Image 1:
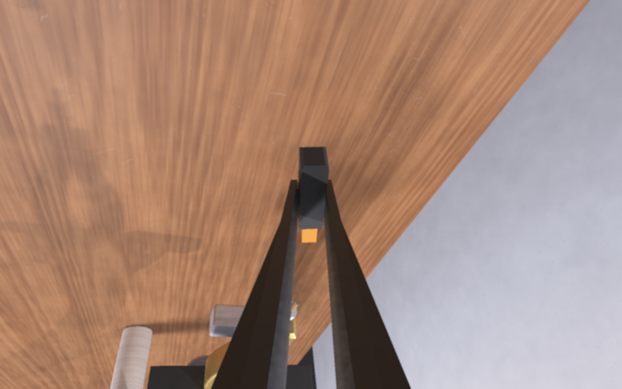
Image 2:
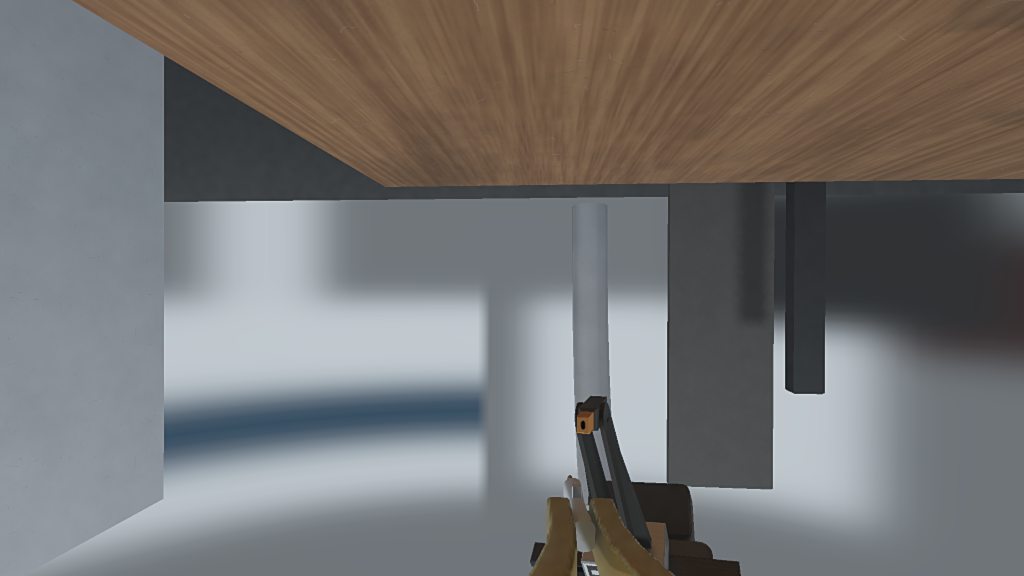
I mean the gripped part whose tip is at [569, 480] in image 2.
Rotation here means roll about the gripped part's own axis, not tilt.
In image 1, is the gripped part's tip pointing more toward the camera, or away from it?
Toward
